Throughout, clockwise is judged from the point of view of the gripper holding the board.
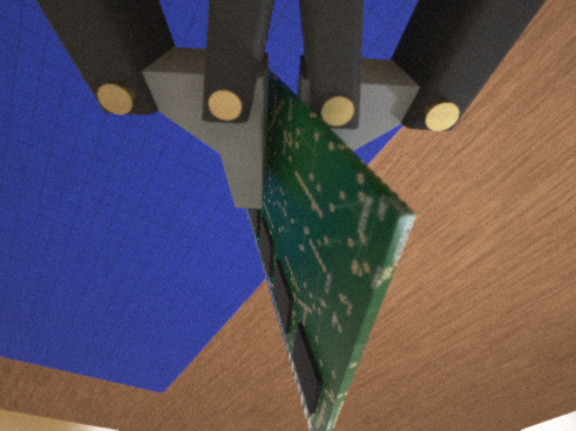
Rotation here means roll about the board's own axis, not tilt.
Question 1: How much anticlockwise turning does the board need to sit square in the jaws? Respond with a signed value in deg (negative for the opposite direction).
-18.3

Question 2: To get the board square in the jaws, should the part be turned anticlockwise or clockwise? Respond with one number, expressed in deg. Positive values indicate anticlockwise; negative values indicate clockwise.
-18.3
